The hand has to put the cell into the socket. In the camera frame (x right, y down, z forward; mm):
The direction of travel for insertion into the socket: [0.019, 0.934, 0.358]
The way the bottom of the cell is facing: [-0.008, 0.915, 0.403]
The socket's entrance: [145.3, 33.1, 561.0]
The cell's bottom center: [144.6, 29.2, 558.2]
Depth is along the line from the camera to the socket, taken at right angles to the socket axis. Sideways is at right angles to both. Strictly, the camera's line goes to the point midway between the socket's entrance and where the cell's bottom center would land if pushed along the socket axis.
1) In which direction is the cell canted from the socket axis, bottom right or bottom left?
left
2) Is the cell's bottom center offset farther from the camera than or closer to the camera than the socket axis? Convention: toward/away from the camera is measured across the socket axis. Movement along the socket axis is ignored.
closer
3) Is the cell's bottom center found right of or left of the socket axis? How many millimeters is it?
0 mm
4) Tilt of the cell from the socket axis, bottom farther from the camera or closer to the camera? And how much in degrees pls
2° farther
